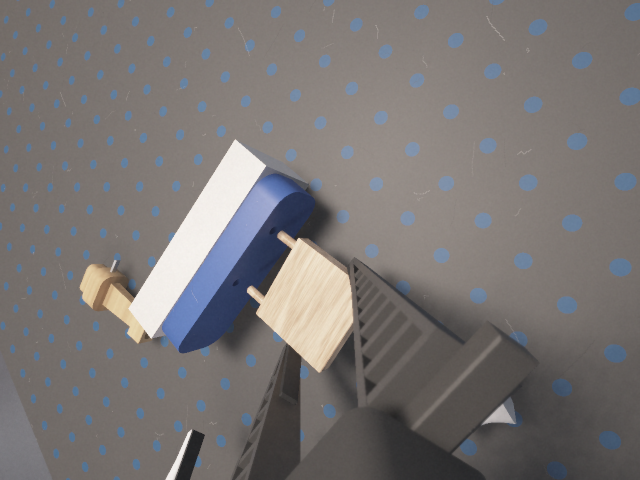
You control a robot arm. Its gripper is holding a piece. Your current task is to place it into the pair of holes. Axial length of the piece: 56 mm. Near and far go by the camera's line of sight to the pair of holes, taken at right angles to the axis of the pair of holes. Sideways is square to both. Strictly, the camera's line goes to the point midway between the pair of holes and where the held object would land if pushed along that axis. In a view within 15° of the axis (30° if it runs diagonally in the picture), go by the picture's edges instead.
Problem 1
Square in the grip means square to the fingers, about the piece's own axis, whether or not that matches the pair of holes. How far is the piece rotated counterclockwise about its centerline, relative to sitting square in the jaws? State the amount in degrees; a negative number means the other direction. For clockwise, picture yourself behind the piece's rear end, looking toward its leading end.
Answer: 3
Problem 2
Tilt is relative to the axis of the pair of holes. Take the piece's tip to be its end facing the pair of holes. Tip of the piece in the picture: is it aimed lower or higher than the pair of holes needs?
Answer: lower
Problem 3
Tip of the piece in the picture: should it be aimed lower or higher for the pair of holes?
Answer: higher
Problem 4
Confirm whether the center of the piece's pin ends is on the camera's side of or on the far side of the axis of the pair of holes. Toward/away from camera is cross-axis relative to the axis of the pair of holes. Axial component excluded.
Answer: far side
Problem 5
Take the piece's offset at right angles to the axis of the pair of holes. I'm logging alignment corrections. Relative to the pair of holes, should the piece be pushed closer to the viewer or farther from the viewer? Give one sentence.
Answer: It should be pushed closer to the viewer.
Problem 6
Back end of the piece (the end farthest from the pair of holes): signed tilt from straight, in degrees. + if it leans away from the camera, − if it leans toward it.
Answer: -4°
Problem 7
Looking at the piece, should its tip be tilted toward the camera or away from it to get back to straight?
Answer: toward
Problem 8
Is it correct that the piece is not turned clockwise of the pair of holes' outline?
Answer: Yes
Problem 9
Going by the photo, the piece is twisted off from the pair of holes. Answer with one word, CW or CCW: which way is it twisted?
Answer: CCW
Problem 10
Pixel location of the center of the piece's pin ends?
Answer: (264, 261)
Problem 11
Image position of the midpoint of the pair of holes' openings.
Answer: (254, 257)
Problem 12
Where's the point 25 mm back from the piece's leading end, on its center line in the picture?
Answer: (299, 290)
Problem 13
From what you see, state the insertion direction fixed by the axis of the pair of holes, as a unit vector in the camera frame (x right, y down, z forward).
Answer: [-0.70, -0.63, 0.34]
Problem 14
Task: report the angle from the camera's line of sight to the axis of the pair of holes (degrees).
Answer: 64
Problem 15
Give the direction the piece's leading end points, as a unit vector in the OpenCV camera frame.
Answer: [-0.73, -0.55, 0.40]
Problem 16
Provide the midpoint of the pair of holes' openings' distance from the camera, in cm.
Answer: 19.0 cm
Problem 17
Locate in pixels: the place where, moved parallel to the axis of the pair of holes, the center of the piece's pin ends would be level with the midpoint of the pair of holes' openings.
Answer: (260, 257)
